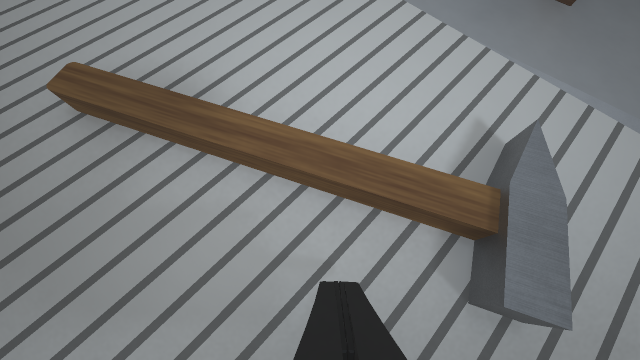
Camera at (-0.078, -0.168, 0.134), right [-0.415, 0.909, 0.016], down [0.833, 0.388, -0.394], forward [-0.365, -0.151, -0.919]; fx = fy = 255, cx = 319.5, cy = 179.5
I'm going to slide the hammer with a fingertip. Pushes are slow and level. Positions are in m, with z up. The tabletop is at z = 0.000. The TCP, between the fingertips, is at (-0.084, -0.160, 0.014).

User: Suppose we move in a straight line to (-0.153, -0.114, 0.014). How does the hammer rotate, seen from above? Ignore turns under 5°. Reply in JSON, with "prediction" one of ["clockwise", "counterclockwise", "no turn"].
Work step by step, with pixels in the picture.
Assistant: The push goes from (338, 285) to (474, 191).
In the picture, it goes mostly right.
The center of mass is at (474, 214).
The push's line passes above the center of mass.
Pushing right, above the center of mass, turns it clockwise.
Answer: {"prediction": "clockwise"}

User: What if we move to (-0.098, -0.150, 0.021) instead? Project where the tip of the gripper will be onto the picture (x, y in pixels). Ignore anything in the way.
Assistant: (374, 261)

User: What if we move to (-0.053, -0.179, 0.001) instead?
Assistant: (269, 333)
